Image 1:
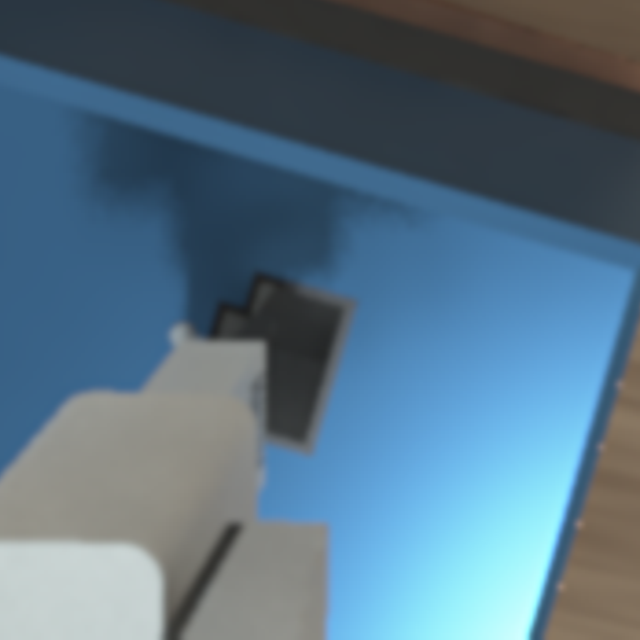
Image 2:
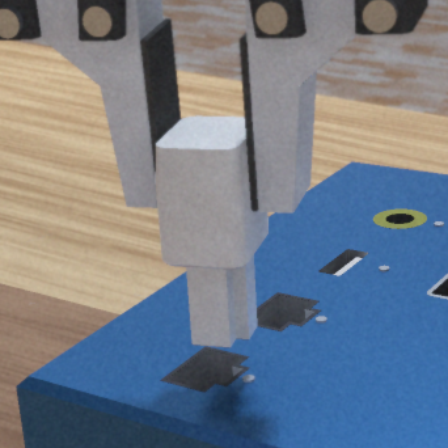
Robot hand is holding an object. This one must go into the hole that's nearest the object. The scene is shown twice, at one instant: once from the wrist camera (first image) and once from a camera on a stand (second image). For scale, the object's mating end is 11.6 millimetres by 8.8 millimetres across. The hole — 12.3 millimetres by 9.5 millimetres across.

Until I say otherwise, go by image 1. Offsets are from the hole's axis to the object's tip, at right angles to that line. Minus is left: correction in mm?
3.0 mm

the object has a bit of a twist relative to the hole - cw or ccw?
ccw

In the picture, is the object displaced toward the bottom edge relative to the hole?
Yes
